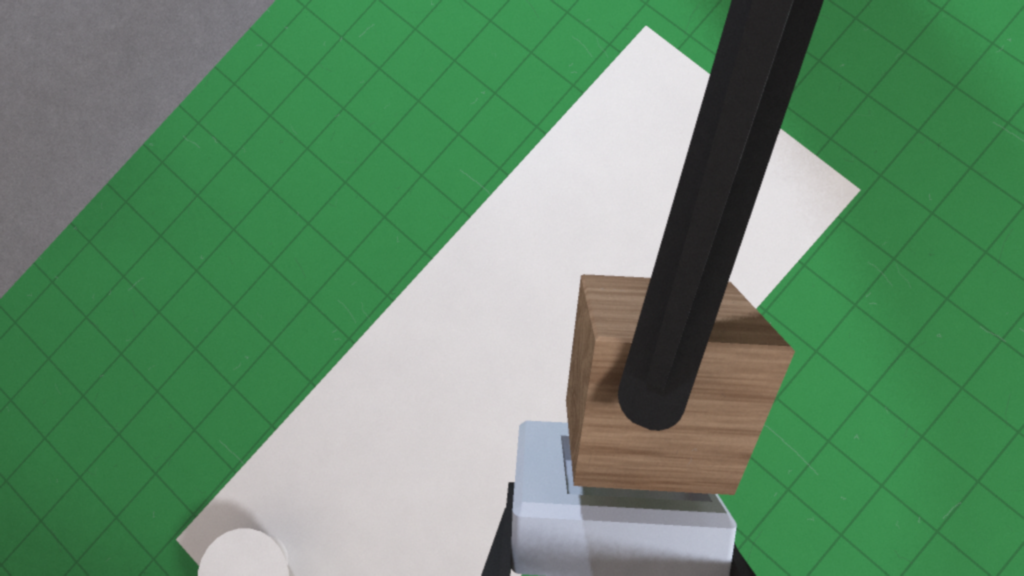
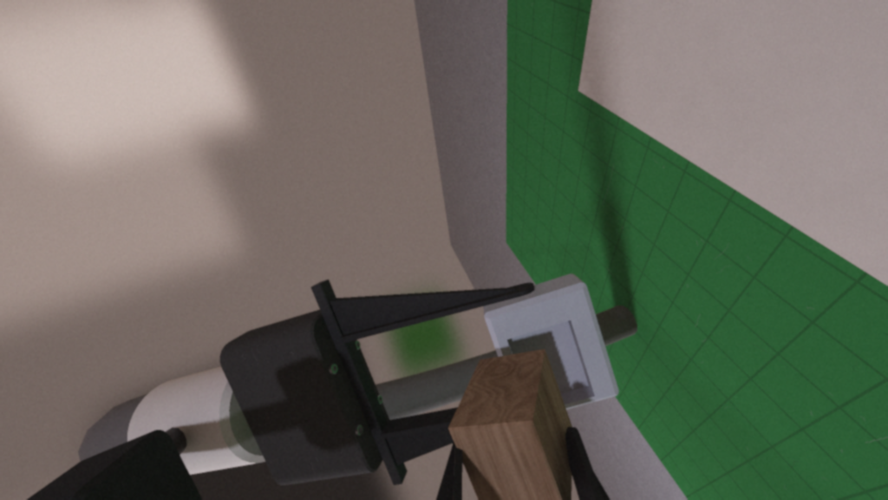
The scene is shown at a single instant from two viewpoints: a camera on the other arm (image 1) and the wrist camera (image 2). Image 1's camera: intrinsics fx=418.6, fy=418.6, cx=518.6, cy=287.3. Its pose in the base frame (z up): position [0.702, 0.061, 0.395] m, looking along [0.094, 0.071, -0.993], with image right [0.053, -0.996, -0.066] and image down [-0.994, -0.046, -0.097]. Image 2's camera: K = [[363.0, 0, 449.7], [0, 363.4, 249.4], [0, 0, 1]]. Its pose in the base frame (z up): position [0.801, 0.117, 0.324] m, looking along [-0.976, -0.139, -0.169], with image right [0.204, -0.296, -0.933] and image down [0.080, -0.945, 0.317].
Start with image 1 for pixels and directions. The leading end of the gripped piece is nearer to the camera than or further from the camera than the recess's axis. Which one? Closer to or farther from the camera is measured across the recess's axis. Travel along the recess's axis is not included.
nearer
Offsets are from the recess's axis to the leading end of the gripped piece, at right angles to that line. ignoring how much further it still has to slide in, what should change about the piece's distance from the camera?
make it farther
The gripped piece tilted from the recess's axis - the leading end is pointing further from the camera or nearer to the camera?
further
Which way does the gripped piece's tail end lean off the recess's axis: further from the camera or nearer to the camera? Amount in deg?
16° nearer
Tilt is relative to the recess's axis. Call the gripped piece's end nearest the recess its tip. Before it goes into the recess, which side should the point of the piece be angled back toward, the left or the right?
It should be angled back toward the right.
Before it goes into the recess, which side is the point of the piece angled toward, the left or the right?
It's angled toward the left.
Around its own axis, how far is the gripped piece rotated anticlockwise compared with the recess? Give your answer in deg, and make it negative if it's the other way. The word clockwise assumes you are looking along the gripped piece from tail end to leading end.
+1
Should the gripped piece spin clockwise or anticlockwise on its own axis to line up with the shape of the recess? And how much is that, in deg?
1° clockwise
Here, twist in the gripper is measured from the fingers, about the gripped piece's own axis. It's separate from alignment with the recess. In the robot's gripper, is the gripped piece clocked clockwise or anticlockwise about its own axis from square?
anticlockwise
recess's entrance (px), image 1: x=627, y=464
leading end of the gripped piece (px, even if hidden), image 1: x=639, y=444
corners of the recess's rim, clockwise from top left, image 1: x=560, y=435, x=675, y=441, x=712, y=501, x=567, y=494
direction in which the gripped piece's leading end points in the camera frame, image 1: [-0.04, 0.89, 0.46]
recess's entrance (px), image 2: x=551, y=368
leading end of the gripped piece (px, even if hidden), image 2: x=525, y=392
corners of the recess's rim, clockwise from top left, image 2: x=506, y=339, x=570, y=320, x=594, y=396, x=532, y=413
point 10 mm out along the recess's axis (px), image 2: x=556, y=380
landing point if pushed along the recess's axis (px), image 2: x=521, y=374
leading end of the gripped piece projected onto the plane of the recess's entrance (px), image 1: x=634, y=495
